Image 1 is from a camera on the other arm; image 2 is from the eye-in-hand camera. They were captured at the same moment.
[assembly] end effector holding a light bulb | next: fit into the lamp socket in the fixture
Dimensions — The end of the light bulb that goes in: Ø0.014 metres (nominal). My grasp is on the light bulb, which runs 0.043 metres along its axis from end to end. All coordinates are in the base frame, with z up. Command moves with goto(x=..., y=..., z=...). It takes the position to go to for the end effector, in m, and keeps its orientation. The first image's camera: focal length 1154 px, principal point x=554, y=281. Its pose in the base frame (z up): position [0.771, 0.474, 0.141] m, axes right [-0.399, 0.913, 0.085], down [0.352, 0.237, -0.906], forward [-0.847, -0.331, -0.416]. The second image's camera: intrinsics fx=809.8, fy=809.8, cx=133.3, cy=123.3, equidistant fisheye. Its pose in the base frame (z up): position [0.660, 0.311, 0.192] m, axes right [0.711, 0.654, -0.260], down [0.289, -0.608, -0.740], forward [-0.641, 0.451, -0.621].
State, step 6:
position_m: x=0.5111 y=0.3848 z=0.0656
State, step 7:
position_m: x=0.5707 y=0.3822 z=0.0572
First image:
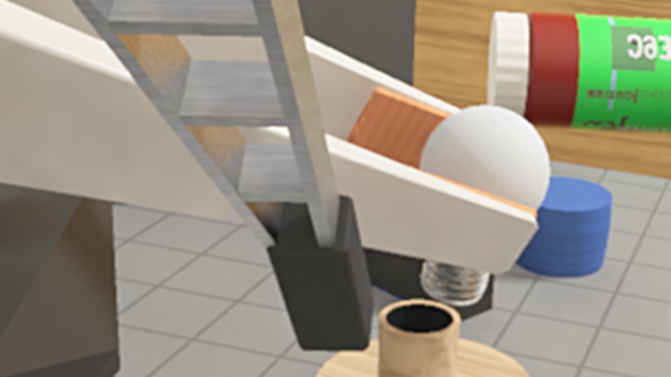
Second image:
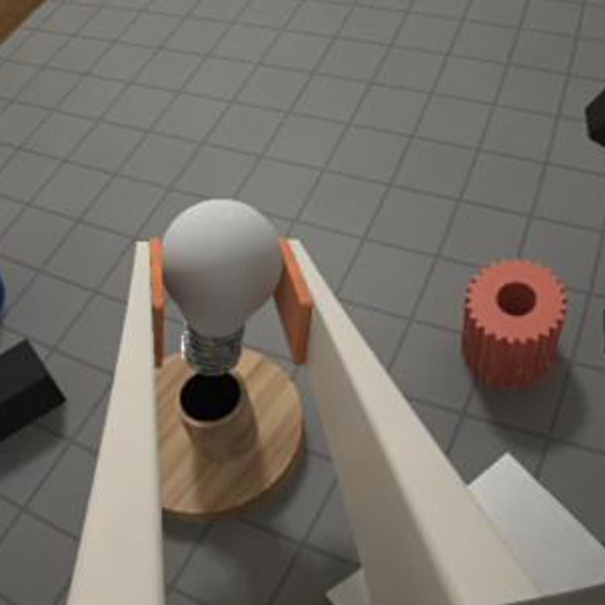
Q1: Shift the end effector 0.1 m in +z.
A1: goto(x=0.5707, y=0.3822, z=0.1572)
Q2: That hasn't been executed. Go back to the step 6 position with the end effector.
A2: goto(x=0.5111, y=0.3848, z=0.0656)
